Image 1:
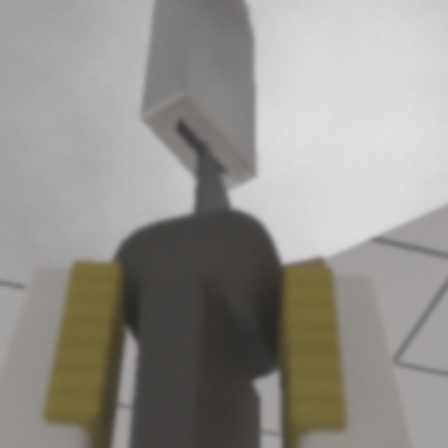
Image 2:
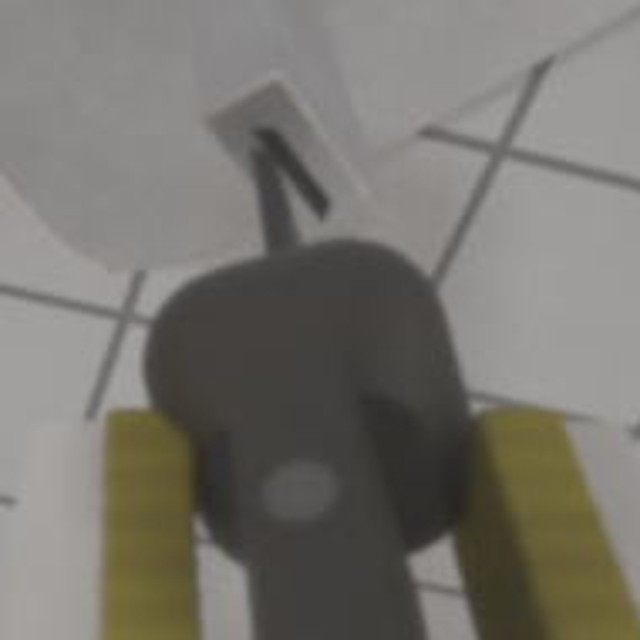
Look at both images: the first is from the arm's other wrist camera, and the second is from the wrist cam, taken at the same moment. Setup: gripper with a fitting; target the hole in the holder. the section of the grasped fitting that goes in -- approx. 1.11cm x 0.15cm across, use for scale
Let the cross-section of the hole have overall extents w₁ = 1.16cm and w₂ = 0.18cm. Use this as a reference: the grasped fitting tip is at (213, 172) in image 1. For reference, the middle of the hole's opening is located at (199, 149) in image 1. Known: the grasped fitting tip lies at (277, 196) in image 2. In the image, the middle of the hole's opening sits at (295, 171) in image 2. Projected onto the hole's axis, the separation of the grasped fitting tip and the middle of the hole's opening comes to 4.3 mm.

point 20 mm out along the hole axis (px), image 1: (194, 253)
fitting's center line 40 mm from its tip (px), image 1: (202, 416)
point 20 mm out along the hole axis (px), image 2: (326, 324)
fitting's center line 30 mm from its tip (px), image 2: (326, 484)
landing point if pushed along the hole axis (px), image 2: (272, 167)
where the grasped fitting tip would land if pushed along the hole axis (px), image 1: (214, 151)
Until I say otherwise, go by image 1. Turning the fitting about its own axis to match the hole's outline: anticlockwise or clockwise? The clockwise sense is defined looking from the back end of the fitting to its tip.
anticlockwise
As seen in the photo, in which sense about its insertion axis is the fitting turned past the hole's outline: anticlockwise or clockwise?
clockwise
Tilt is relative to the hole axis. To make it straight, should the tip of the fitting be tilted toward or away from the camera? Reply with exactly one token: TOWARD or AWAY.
TOWARD
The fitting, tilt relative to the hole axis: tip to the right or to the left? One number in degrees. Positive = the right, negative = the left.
0
